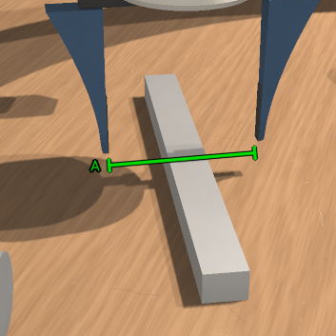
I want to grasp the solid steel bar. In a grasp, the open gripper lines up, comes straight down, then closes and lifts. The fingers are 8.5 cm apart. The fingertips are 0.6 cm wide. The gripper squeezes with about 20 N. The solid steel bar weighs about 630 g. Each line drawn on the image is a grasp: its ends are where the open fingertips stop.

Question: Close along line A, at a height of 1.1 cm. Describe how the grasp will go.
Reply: It's held firmly, and lifts cleanly.
